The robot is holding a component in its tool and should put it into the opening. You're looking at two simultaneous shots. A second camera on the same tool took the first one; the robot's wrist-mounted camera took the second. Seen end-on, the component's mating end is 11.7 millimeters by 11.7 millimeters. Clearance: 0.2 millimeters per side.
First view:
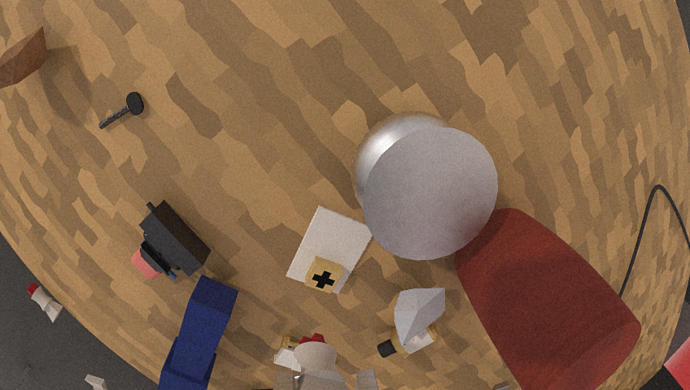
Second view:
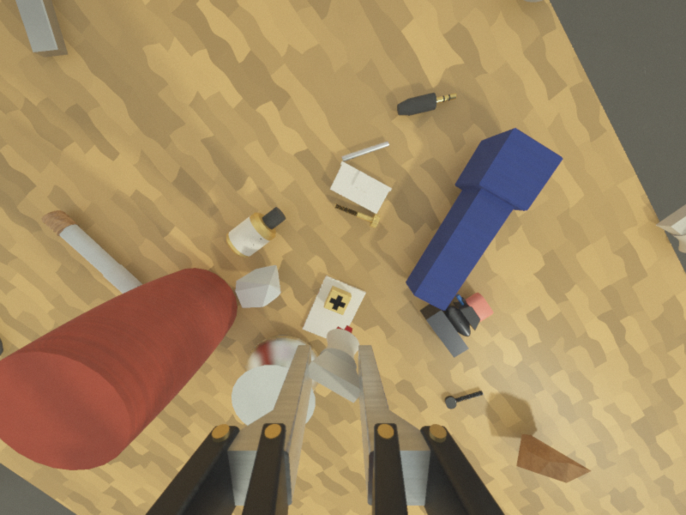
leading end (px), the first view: (312, 342)
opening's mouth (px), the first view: (323, 280)
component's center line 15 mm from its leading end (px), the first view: (318, 366)
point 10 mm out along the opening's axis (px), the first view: (323, 291)
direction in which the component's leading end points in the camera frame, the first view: [-0.21, -0.29, 0.93]
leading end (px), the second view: (344, 333)
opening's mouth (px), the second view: (337, 302)
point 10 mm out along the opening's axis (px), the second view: (337, 308)
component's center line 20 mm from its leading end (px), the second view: (339, 357)
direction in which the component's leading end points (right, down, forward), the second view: [0.15, -0.32, 0.93]
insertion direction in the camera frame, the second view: [0.00, -0.25, 0.97]
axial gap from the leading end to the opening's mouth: 44.2 mm
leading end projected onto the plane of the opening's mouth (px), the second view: (344, 301)
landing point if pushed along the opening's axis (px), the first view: (314, 281)
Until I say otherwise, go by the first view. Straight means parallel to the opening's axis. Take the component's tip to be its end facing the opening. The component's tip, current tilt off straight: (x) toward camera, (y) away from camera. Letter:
y
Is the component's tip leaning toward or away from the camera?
It's leaning away from the camera.
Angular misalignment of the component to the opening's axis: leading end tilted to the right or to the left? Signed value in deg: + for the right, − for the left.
-9
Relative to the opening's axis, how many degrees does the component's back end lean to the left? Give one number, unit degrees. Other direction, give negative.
-9
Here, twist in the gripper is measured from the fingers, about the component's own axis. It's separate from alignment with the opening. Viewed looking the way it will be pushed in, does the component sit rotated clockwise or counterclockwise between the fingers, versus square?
clockwise
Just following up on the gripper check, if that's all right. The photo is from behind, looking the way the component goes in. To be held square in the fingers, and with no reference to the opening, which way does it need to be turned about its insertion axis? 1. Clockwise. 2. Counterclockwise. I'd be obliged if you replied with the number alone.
2
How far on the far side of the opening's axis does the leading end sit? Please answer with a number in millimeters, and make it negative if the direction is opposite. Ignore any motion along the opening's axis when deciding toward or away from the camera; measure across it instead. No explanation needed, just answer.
1.3
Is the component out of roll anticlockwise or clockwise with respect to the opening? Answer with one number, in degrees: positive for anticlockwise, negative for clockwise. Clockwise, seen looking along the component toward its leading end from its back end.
-6
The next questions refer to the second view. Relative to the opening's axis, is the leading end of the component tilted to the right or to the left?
right
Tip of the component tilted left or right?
Right
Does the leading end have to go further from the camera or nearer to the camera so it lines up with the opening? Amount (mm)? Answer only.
further, 1.2 mm
